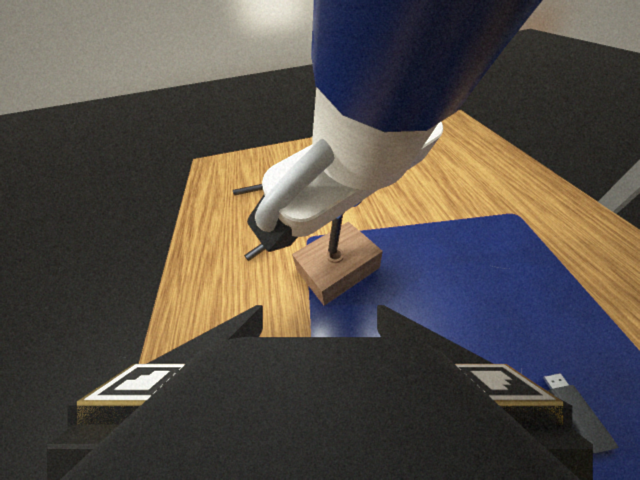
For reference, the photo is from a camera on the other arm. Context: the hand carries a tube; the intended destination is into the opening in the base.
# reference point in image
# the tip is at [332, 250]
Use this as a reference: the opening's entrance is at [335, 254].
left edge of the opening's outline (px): [329, 254]
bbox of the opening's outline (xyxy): [329, 249, 341, 259]
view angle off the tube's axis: 47°
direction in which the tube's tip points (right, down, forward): [-0.08, 0.75, 0.66]
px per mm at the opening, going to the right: 0.9
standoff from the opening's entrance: 3 mm
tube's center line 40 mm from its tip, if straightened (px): [330, 225]
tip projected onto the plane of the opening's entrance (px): [332, 252]
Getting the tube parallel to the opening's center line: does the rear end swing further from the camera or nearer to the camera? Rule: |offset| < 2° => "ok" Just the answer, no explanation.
nearer
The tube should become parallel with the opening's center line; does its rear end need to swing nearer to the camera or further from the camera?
nearer
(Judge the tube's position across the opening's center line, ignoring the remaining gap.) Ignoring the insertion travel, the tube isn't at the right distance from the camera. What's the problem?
It's too far from the camera.
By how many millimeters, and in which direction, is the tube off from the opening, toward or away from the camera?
3 mm away from the camera
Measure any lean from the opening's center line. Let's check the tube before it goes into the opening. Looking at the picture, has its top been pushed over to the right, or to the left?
Right
